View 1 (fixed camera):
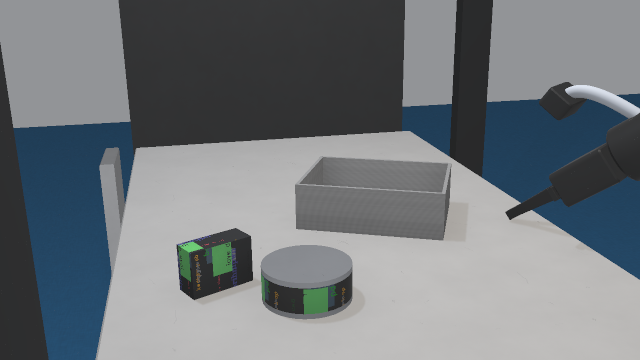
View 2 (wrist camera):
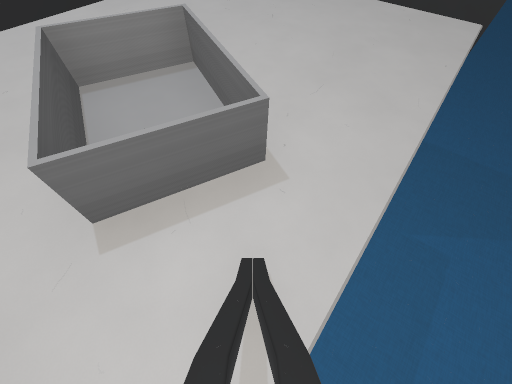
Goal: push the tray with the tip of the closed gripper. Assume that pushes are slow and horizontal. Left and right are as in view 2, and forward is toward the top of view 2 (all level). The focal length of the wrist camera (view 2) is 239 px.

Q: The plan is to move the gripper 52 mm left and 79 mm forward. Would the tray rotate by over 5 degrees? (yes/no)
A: no

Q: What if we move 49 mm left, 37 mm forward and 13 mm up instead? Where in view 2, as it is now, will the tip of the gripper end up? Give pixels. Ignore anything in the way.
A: (171, 198)

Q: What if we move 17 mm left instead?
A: (222, 266)
